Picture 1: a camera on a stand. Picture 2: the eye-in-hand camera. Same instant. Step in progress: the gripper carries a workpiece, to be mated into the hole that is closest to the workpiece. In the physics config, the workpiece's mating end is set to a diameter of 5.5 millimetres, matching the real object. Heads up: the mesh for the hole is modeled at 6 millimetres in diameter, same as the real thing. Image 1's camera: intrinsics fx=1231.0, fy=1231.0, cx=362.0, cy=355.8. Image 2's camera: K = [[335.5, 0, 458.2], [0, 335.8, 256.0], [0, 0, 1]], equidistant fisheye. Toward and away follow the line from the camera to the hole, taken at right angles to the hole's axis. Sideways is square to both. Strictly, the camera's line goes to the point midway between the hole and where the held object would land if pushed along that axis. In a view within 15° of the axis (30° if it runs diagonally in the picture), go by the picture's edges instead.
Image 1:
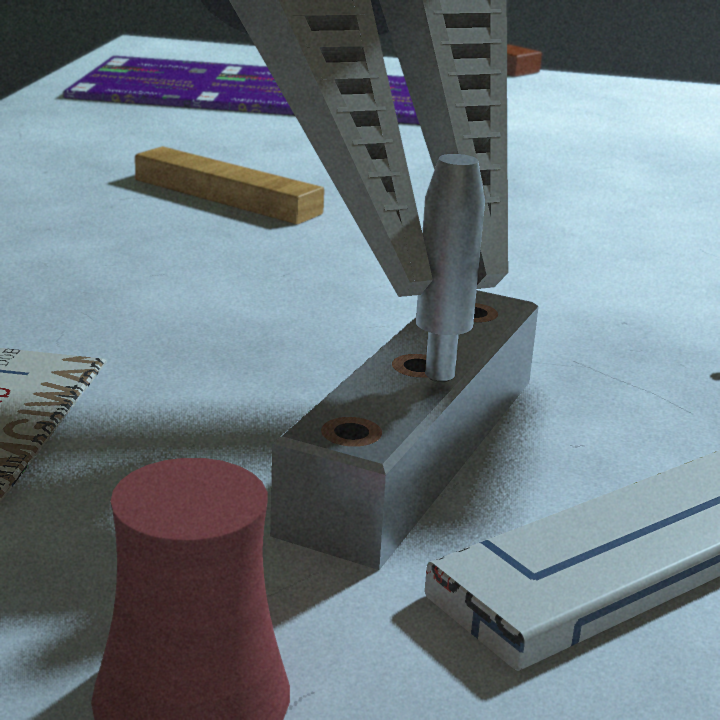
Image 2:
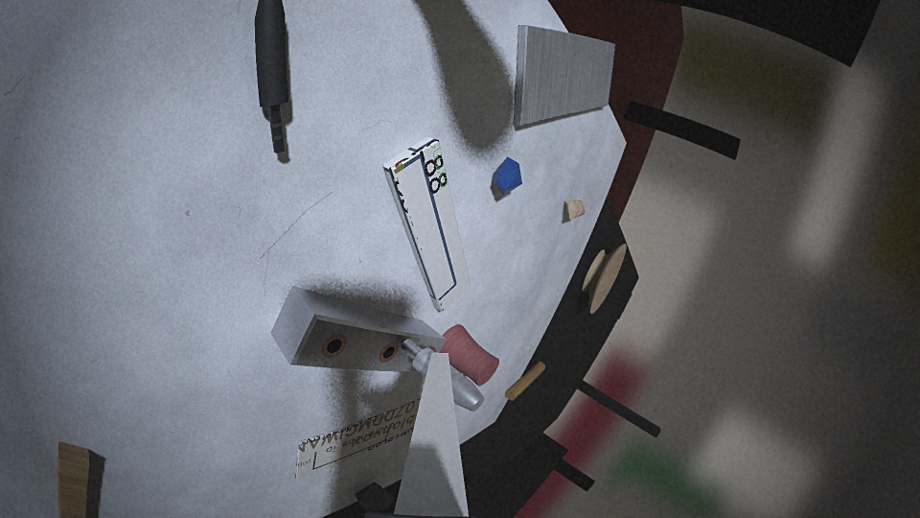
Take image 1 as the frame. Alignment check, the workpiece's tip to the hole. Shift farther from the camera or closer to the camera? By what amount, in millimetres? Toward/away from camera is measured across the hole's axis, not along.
farther, 6.9 mm
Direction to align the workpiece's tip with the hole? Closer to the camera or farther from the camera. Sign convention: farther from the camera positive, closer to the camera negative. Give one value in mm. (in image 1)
6.9
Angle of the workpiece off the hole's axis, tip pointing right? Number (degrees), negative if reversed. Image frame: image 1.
0
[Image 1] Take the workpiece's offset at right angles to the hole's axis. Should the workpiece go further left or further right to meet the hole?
left
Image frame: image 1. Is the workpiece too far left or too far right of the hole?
right
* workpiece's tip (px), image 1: (439, 378)
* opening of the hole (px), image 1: (419, 365)
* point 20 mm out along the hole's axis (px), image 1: (426, 267)
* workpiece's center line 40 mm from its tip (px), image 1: (457, 167)
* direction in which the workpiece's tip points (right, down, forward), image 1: [-0.05, 0.90, 0.42]
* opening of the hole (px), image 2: (388, 352)
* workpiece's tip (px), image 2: (404, 343)
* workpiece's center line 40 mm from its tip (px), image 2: (475, 402)
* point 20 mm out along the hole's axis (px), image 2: (420, 382)
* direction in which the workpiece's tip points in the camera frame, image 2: [-0.72, -0.42, 0.55]
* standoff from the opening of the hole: 1.1 mm
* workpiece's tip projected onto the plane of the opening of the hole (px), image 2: (403, 341)
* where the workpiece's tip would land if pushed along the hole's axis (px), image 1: (439, 383)
